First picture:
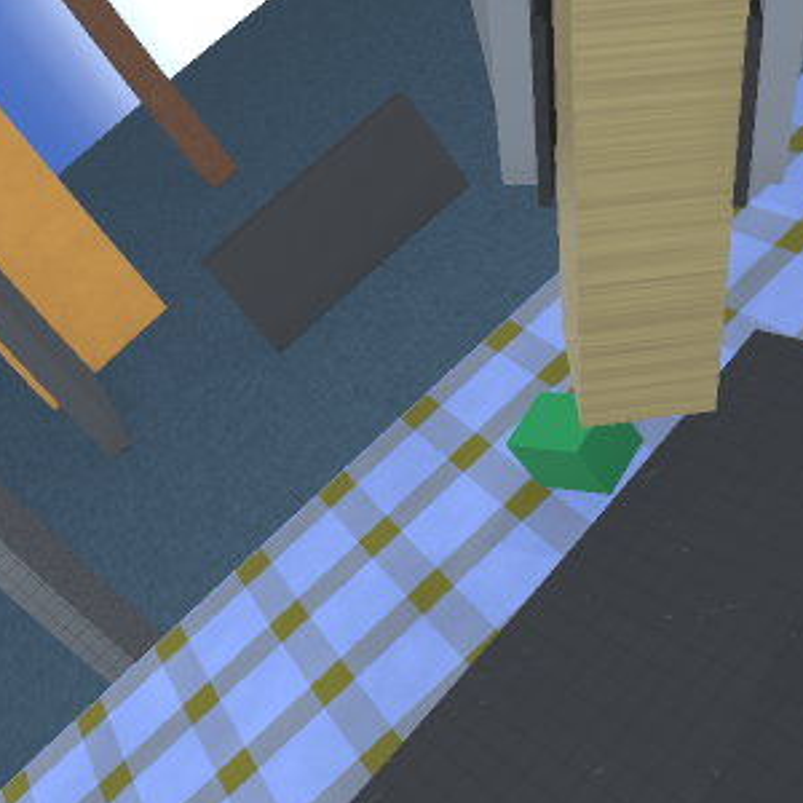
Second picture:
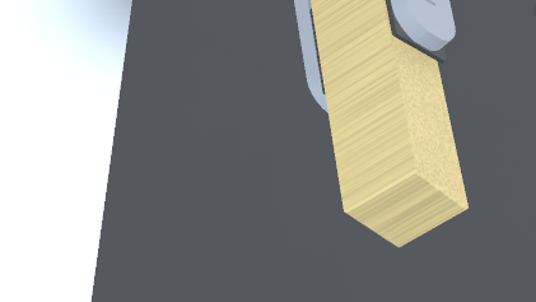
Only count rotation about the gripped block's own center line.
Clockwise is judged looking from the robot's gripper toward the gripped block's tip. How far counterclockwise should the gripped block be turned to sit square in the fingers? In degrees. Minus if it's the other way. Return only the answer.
-9

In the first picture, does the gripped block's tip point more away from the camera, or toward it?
away

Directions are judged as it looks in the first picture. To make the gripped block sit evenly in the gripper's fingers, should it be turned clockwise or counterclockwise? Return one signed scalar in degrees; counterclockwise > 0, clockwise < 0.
-9
